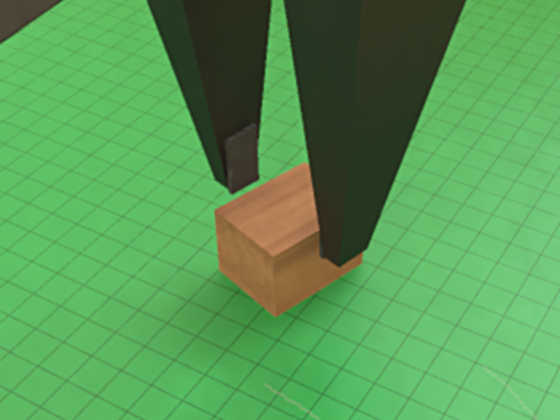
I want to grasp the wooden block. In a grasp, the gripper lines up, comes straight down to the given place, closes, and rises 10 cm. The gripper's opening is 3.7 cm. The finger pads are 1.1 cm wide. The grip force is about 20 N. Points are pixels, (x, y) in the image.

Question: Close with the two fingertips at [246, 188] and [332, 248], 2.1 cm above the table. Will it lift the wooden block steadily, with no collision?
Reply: Yes
